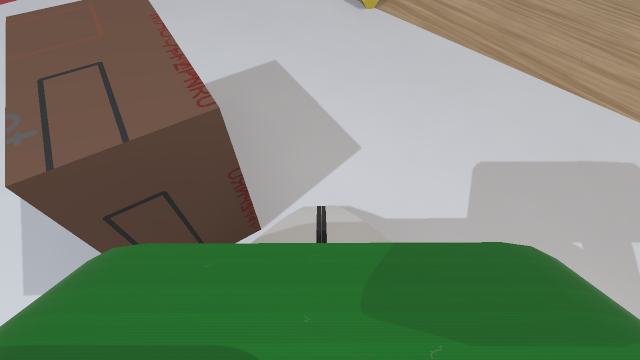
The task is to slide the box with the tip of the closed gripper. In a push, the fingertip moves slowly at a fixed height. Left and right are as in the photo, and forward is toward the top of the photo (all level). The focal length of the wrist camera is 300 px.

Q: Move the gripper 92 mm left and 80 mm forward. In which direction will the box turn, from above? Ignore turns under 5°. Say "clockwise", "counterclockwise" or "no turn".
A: counterclockwise
